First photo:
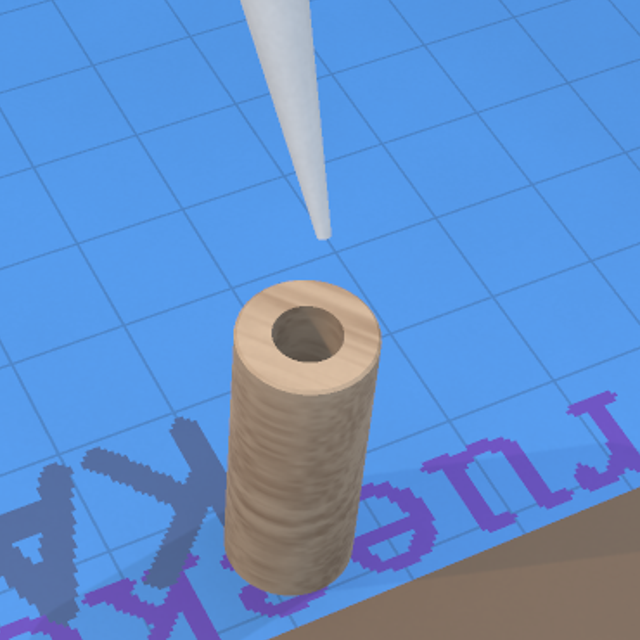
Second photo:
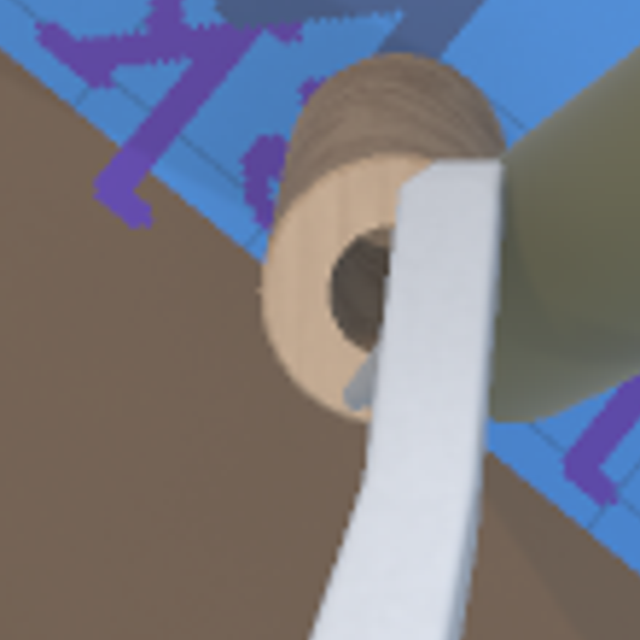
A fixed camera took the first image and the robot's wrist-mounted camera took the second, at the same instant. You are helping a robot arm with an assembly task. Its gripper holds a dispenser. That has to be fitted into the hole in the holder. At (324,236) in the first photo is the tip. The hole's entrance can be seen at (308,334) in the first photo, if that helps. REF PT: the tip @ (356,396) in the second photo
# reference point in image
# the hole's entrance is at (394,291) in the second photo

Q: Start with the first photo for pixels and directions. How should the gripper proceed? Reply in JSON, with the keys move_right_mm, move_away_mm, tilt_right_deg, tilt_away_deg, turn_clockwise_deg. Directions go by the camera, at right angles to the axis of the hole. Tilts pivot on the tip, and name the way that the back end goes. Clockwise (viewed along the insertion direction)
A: {"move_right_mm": -0.8, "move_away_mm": 2.6, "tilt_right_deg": 15, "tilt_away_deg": -21, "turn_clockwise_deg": 0}
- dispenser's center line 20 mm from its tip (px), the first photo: (290,70)
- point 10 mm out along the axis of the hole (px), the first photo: (313,279)
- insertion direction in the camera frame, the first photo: [-0.05, 0.63, 0.78]
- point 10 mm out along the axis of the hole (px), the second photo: (393,327)
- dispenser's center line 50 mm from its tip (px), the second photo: (595,246)
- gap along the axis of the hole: 21 mm
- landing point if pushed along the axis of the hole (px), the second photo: (361,316)
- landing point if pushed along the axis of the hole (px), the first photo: (312,351)
